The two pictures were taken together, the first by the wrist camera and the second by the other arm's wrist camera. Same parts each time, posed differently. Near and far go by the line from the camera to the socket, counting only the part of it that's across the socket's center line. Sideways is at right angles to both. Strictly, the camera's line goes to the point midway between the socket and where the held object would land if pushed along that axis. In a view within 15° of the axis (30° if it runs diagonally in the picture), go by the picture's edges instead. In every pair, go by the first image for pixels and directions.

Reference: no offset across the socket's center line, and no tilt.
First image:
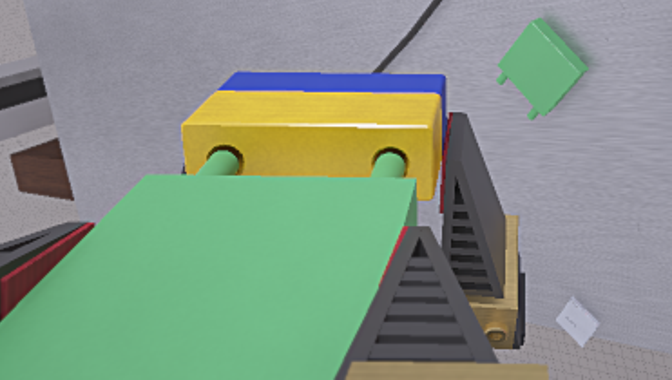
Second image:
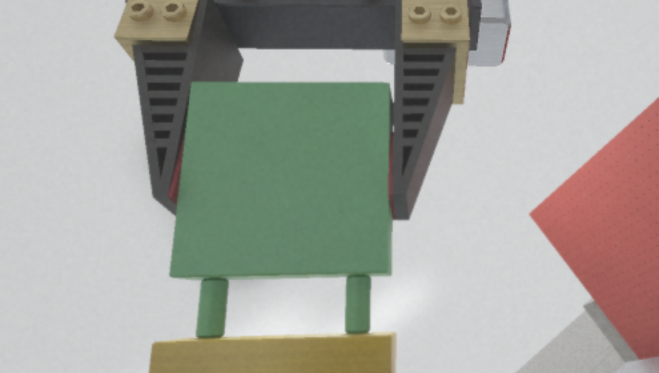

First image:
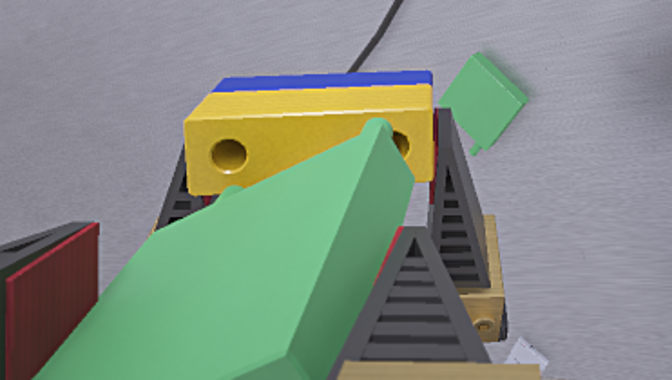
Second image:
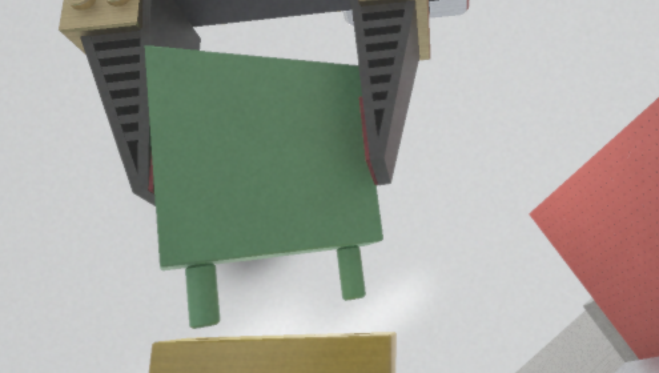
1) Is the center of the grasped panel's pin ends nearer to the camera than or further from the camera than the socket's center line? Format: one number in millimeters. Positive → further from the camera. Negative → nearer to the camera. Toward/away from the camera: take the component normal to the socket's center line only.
-0.1
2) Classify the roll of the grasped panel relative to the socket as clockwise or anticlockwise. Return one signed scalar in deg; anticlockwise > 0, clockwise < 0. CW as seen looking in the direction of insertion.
28
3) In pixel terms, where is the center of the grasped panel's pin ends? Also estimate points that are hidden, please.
[307, 163]
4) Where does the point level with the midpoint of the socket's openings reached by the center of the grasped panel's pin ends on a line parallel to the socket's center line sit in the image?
[312, 151]

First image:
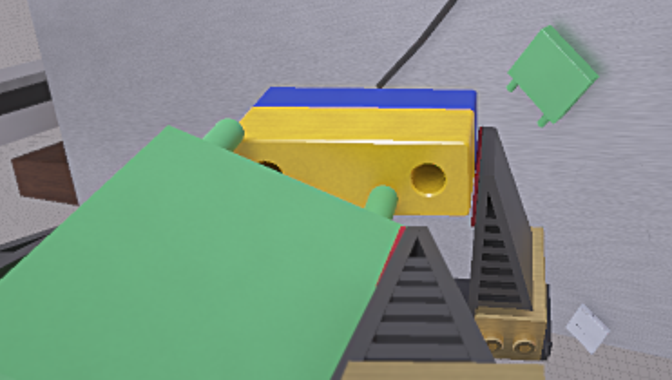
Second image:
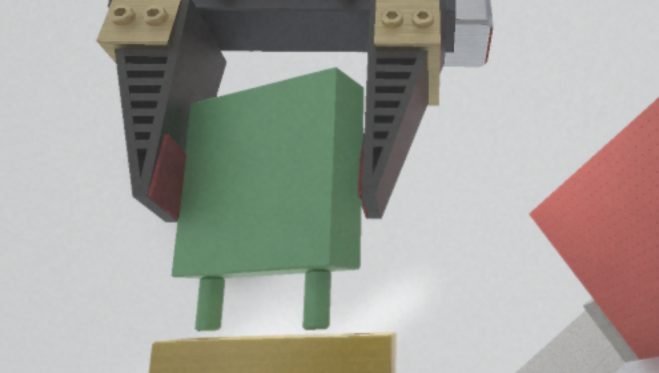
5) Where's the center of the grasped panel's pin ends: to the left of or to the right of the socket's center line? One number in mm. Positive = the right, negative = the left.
-7.9
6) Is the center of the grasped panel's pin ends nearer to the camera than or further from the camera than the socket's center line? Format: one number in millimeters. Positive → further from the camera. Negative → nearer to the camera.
-0.3
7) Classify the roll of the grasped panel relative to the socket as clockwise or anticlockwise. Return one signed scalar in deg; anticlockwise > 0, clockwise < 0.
-26
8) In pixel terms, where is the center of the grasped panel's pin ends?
[308, 164]
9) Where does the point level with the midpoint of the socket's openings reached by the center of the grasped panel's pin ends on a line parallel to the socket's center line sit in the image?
[310, 160]

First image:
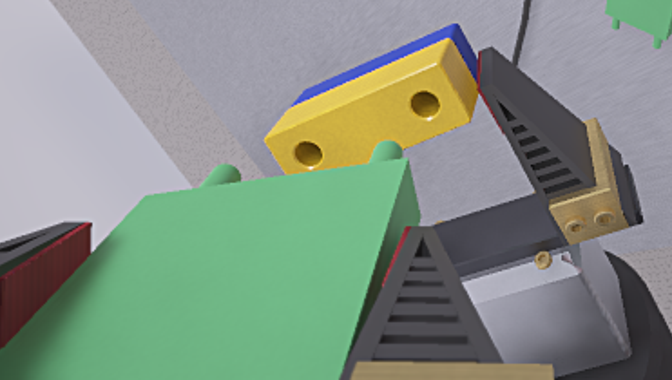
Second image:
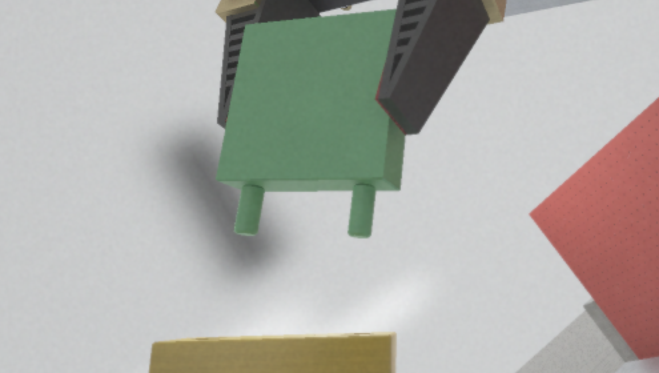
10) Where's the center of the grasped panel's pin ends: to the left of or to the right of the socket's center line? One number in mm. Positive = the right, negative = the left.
-6.5
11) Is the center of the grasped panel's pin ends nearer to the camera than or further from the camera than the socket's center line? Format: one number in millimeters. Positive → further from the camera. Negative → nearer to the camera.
-4.3
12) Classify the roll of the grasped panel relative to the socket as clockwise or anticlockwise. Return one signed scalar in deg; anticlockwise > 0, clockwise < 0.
-17
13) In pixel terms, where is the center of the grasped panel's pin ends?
[308, 163]
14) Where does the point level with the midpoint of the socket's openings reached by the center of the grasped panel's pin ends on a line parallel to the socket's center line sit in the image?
[348, 102]
